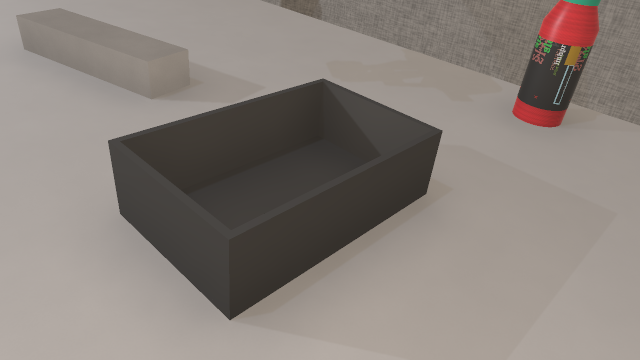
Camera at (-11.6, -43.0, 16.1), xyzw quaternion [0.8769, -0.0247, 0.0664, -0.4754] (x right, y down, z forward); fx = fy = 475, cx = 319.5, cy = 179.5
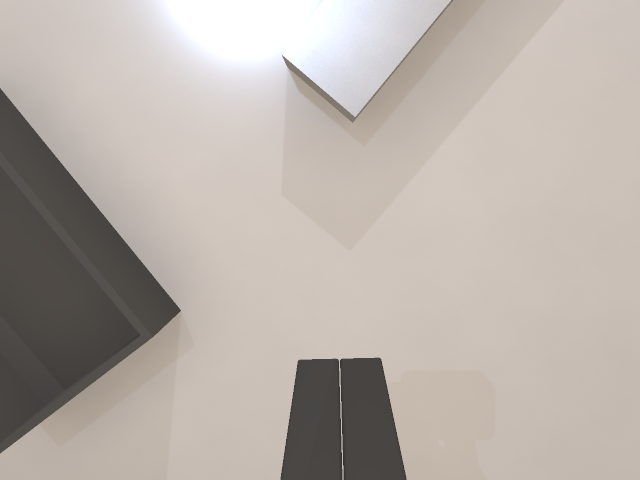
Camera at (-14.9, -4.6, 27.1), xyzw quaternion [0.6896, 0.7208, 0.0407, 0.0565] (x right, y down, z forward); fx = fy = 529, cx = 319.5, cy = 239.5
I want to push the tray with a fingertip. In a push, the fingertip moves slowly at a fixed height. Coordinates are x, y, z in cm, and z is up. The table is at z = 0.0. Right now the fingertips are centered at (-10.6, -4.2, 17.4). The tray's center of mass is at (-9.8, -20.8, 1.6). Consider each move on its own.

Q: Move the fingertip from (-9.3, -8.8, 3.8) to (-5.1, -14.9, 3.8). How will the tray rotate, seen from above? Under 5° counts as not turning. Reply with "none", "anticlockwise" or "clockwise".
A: clockwise

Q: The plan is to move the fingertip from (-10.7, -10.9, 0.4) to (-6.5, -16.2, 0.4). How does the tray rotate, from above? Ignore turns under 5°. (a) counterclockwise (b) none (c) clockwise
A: c

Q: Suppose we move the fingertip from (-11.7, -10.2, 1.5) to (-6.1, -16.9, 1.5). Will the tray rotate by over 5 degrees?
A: Yes.
